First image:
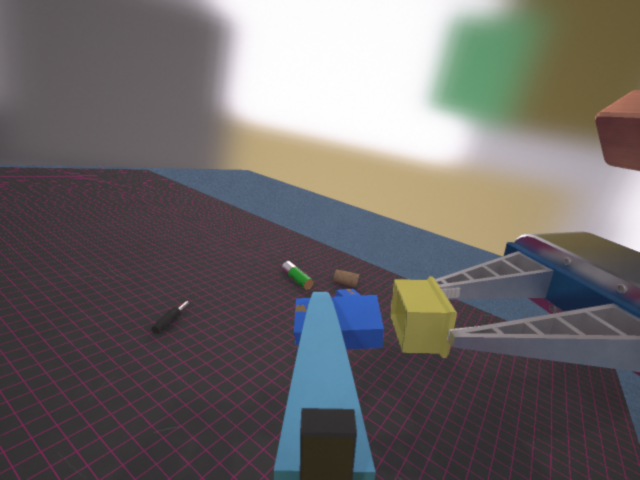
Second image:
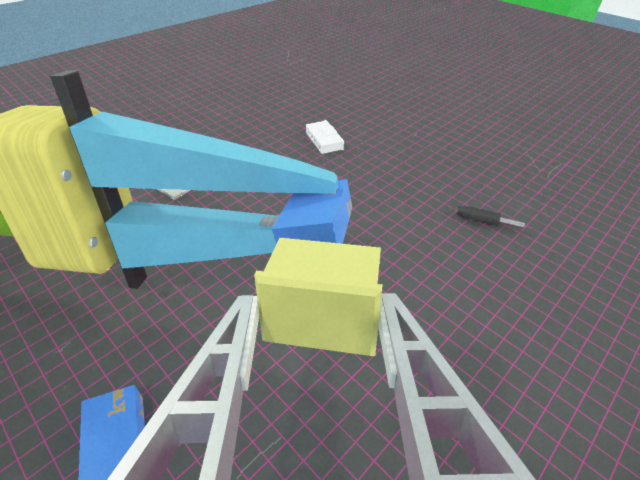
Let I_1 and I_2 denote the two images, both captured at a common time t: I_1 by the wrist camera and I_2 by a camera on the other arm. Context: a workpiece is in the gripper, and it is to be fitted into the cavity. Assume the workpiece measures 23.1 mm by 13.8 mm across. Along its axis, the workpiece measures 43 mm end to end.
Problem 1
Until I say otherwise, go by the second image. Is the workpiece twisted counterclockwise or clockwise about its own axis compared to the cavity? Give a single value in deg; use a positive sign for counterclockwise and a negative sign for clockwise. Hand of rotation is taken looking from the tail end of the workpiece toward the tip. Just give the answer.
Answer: -13
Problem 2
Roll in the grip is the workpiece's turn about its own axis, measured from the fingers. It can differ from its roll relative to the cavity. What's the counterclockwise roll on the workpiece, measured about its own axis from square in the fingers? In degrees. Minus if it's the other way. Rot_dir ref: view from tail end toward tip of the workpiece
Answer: -11
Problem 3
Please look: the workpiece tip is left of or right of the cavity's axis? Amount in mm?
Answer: 11.2 mm left
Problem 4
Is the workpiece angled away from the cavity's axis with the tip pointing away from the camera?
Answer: No
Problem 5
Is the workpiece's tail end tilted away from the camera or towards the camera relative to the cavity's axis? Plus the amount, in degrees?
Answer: 4 deg away
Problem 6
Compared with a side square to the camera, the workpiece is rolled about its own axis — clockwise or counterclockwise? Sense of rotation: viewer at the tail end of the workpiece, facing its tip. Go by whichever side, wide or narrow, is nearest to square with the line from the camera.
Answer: Clockwise
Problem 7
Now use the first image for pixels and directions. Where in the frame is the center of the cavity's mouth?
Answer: [397, 313]
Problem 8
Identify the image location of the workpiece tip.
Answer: [379, 320]
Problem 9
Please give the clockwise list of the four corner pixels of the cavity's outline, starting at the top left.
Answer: [394, 287], [405, 314], [401, 342], [391, 313]
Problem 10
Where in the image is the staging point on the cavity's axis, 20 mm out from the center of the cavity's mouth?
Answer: [360, 312]
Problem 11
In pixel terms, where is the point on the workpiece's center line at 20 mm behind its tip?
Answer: [340, 322]
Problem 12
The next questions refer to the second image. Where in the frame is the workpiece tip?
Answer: [305, 242]
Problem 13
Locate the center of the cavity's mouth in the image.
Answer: [329, 270]
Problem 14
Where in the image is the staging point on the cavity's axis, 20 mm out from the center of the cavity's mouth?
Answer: [337, 238]
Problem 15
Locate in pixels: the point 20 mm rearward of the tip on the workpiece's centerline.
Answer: [315, 218]
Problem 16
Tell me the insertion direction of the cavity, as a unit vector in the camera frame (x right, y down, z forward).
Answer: [-0.17, 0.54, -0.82]
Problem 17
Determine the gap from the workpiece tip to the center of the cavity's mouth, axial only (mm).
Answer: 11.8
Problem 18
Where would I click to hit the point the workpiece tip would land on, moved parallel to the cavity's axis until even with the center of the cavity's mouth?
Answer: [298, 261]
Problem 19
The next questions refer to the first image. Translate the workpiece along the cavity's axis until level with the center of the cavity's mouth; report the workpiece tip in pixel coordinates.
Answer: [402, 321]
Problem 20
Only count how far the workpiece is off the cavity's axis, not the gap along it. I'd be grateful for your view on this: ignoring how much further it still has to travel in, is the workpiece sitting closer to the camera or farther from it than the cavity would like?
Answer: closer
